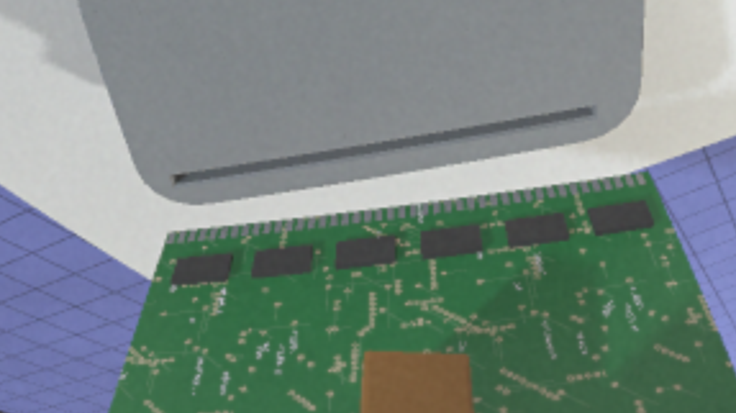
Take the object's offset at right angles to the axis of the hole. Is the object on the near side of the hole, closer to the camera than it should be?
Yes
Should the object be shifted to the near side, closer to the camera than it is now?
No
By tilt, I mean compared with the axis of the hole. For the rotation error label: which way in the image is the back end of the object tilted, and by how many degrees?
Left, 5°
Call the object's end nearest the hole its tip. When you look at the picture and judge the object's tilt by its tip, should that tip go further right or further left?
The tip should go further left.
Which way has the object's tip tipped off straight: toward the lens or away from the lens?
Away from the lens, by 9°.
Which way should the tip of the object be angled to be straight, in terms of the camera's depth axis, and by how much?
Toward the camera, 9°
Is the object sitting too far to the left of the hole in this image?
No
